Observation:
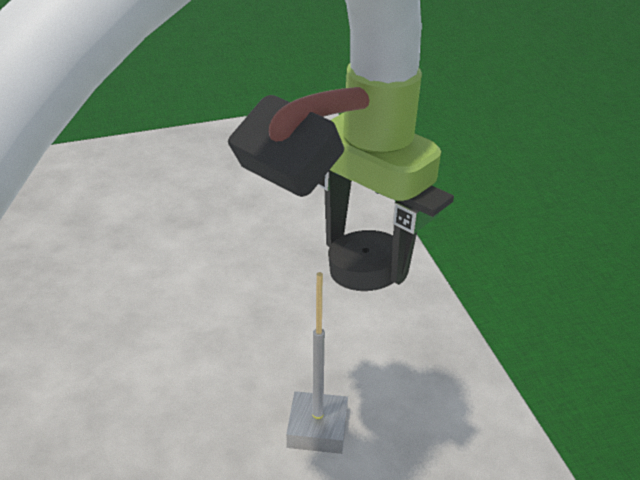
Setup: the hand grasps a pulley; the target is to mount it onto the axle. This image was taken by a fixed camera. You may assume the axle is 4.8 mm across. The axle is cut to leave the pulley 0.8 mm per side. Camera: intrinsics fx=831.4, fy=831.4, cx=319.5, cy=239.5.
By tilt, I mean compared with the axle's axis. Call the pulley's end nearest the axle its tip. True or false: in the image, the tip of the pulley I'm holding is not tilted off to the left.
True
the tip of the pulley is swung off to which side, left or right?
right
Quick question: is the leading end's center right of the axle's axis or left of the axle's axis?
right
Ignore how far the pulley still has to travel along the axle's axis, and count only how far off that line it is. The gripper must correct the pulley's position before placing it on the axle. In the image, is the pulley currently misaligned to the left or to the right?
To the right
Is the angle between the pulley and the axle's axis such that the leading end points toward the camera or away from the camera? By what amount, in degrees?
5 degrees toward
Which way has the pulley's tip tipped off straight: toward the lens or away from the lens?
Toward the lens, by 5°.
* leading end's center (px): (366, 269)
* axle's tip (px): (319, 274)
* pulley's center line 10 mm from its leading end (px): (366, 258)
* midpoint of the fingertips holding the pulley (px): (366, 263)
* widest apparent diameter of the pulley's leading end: 74 px
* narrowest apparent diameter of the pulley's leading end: 43 px
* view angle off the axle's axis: 49 degrees
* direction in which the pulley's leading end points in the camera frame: [0.09, 0.83, 0.55]
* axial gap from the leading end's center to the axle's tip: 5.0 mm
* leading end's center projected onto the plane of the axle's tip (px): (366, 274)
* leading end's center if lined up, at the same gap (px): (319, 269)
